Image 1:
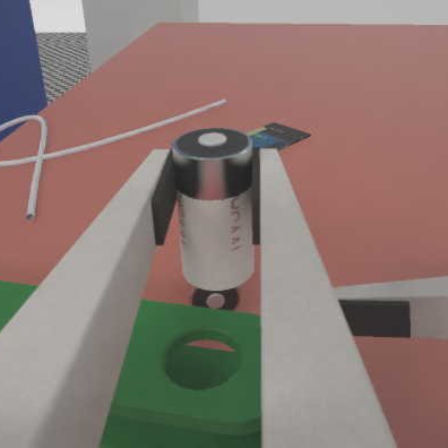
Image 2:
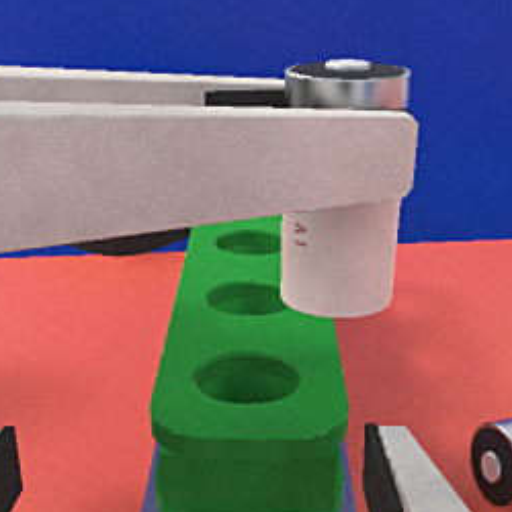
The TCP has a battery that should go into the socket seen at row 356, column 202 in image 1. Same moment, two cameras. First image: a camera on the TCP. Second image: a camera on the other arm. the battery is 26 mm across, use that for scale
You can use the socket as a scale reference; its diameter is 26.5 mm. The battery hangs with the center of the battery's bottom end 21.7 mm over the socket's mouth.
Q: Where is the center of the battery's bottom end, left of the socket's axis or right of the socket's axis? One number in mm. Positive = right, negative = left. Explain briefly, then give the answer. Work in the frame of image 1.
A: Tip at (218, 268), socket at (202, 356)
Gap along the axis ≈ 21.7 mm
Pushed straight in, it lands at (220, 314)
Its miss has a component of 20.0 px right
Scale that way ≈ 2.77 px/mm
Offset = 20.0 / 2.77 = 7.2 mm
So: +7.2

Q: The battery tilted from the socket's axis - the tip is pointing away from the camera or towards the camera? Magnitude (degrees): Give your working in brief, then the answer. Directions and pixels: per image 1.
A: Tip at (218, 268)
50 mm back along its center line: (212, 141)
If it were straight, that would be at (213, 141)
The difference has a component of 0.0 px towards the camera
At about 1.2 px/mm, that's 0.0 / 1.2 = 0.0 mm
Its top leans asin(0.0 / 50) = 0° that way
So: 0°

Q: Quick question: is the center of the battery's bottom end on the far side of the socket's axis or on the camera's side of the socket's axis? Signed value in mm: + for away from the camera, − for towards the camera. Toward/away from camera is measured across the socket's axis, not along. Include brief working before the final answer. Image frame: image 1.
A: Image 1: tip at (218, 268), socket at (202, 356)
Image 2: tip at (335, 297), socket at (248, 376)
Let g be the gap along the axis, d the offset away from image 1's camera, and s the offset to the right in image 1
s ≈ 7.2 mm
In image 1 it looks 29.0 mm out along the axis: 0.7 g + 0.71 d - 0.02 s = 29.0
In image 2 it looks 20.7 mm across the axis (right is positive): 0.96 d + 0.28 s = 20.7
Solving: g = 21.9 mm, d = 19.5 mm
So: +19.5
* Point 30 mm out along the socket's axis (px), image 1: (198, 285)
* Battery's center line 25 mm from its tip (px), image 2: (341, 191)
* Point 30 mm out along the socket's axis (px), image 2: (247, 261)
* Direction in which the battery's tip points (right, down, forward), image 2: [0.00, 0.86, 0.51]
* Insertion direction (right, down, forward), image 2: [0.00, 0.86, 0.51]
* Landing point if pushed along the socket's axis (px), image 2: (331, 378)
